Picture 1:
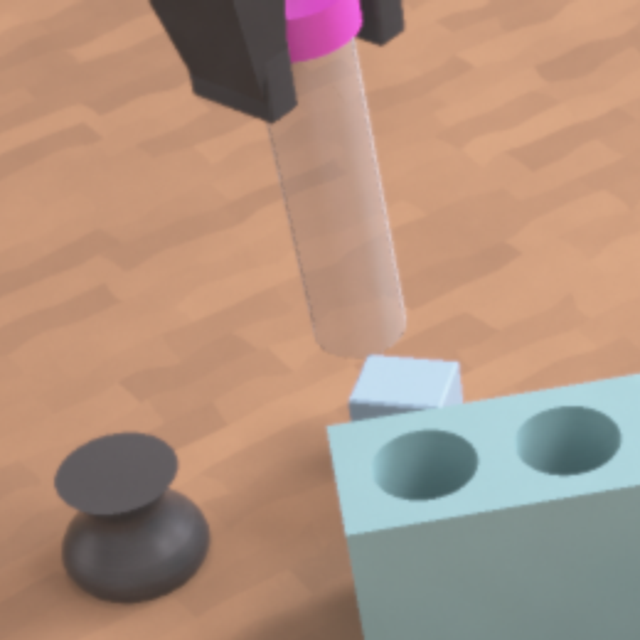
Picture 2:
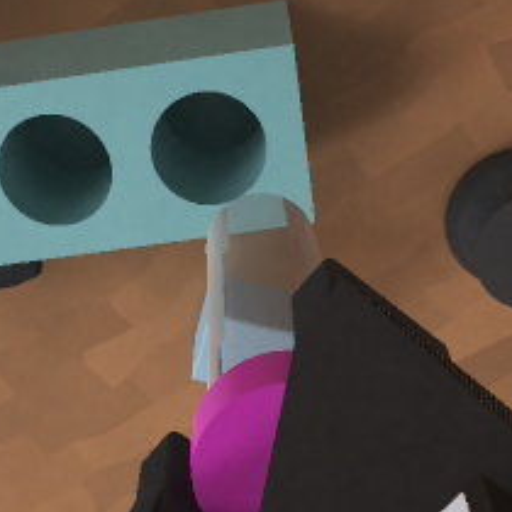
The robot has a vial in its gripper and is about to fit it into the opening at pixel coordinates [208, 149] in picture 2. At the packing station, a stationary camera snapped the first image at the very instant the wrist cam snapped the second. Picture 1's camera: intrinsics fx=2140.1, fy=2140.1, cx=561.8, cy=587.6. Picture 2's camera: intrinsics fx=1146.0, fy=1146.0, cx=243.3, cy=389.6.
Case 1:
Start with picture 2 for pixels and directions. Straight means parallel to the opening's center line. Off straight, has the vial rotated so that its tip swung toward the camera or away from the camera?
Away from the camera
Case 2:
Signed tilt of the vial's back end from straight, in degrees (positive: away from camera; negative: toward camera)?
-2°
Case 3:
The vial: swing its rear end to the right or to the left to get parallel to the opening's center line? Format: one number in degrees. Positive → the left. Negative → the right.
2
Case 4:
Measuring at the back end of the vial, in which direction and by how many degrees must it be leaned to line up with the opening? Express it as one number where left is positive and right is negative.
+2°
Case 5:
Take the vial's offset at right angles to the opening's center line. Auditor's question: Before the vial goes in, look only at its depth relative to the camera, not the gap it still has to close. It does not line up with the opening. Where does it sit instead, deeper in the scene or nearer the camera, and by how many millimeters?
Deeper in the scene, 7.2 mm
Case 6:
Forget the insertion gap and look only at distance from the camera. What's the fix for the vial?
Move it toward the camera.
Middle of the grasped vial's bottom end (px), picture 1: (360, 330)
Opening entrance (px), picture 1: (424, 464)
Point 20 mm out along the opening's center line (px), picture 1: (414, 386)
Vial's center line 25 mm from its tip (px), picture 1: (339, 226)
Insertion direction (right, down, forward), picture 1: [0.06, 0.71, 0.70]
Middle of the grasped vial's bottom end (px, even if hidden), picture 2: (260, 243)
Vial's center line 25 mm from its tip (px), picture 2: (268, 299)
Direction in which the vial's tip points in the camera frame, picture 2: [-0.03, -0.44, 0.90]
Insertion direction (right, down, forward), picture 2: [0.00, -0.48, 0.88]
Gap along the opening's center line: 28.7 mm
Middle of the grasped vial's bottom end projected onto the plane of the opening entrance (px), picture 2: (259, 188)
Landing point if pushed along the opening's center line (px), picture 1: (378, 443)
